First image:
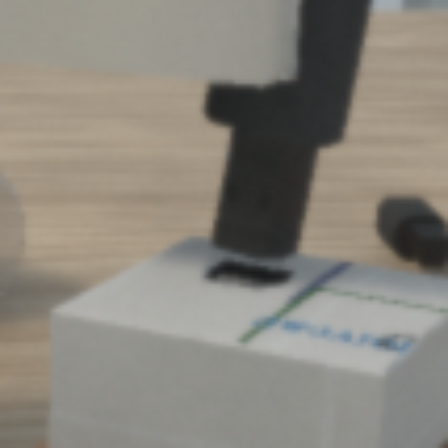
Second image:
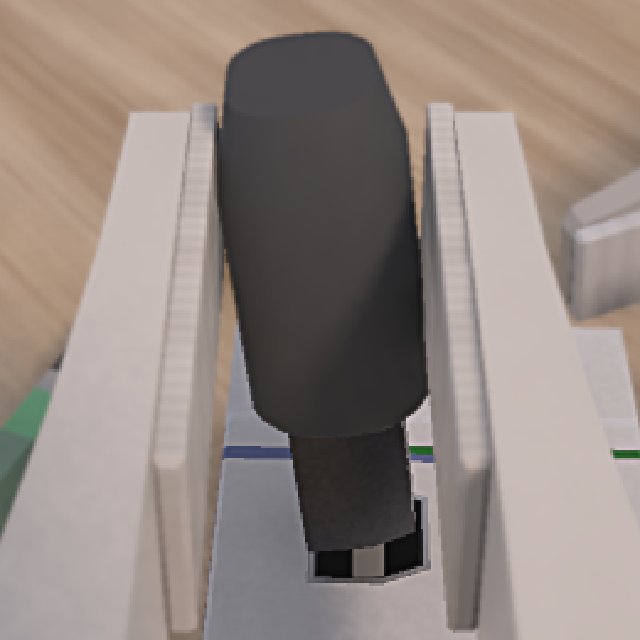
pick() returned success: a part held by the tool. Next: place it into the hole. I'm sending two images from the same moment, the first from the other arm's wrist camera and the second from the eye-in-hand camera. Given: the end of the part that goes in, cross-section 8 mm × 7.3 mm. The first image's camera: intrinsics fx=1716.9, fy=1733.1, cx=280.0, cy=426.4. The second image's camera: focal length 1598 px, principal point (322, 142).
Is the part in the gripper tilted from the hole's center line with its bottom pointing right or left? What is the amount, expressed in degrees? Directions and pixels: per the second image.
6.9° right
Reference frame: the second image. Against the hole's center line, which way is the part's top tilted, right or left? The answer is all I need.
Left
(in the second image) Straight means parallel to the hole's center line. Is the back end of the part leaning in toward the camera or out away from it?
away
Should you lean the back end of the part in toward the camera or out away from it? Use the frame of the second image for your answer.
toward
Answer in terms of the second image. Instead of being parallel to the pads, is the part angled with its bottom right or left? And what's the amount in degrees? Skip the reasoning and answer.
6.7° right
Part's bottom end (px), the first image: (249, 249)
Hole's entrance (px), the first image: (246, 275)
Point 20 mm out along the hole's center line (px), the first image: (258, 74)
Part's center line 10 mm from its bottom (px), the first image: (268, 151)
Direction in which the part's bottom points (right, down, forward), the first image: [-0.20, 0.94, 0.29]
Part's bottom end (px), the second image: (361, 509)
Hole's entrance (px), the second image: (368, 531)
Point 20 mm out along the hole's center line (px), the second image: (374, 319)
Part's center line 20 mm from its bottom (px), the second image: (328, 272)
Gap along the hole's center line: 2.5 mm
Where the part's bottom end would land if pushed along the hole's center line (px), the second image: (360, 532)
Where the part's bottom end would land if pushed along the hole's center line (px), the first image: (247, 273)
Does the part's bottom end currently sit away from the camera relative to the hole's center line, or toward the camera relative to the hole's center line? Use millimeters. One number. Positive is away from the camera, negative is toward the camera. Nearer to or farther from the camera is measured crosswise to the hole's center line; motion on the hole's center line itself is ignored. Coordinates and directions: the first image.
0.6
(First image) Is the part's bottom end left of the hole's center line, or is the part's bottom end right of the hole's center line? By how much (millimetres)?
0.1 mm right
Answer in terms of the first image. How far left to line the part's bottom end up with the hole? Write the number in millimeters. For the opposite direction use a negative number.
0.1
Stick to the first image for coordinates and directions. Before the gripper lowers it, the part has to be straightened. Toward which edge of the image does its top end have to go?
Left
